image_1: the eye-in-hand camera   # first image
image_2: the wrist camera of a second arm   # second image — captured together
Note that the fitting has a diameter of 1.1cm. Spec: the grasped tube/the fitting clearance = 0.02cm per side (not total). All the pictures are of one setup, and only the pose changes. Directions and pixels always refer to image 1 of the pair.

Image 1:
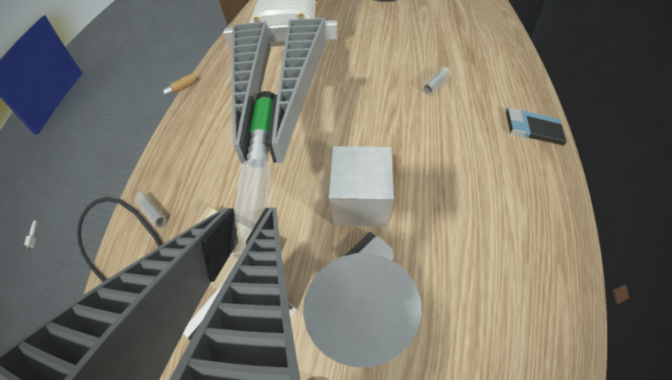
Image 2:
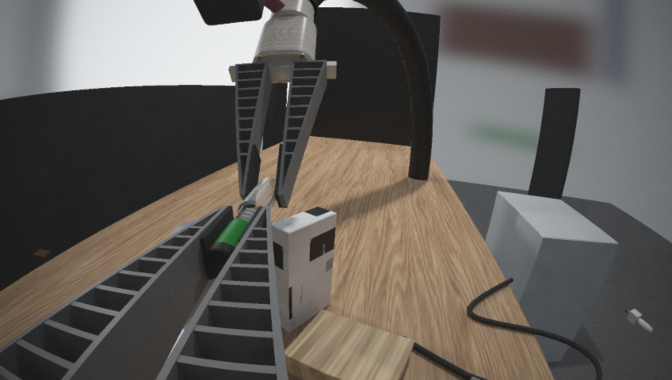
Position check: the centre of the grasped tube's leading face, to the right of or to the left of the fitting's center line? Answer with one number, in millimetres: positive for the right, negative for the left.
0.0
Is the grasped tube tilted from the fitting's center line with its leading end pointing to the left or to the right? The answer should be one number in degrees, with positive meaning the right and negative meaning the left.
0
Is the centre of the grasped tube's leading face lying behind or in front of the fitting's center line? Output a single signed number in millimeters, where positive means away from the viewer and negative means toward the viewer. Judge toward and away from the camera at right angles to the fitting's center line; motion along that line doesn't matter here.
0.0
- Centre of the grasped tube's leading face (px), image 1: (256, 167)
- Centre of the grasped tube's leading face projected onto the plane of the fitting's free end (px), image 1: (256, 164)
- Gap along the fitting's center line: 2.1 mm

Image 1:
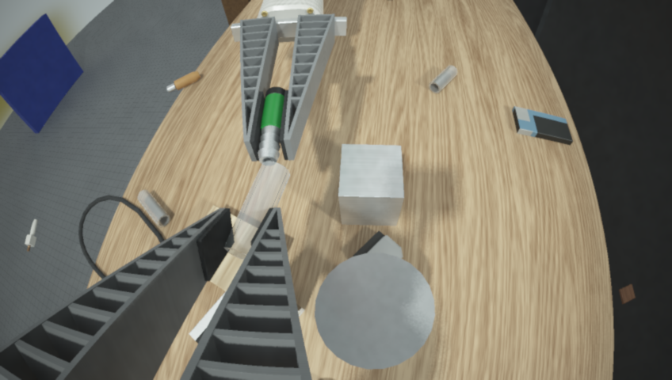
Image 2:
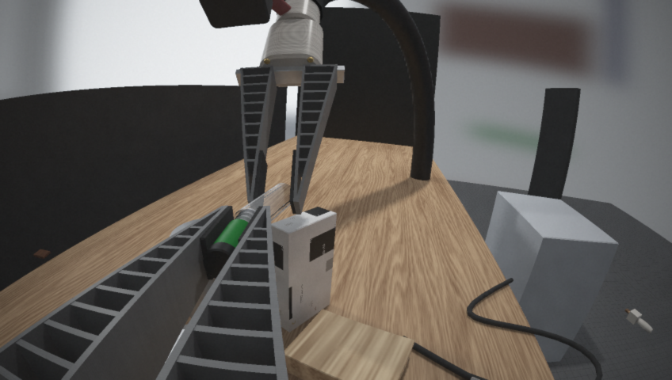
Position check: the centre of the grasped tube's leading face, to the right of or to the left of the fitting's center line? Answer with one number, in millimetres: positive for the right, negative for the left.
4.5
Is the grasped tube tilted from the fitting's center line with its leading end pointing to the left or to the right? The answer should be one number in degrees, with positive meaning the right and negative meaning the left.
17
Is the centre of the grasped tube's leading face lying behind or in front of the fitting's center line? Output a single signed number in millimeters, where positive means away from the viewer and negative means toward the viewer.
3.9
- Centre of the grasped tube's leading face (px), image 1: (276, 170)
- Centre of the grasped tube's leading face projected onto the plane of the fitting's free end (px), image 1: (276, 166)
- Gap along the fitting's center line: 2.3 mm
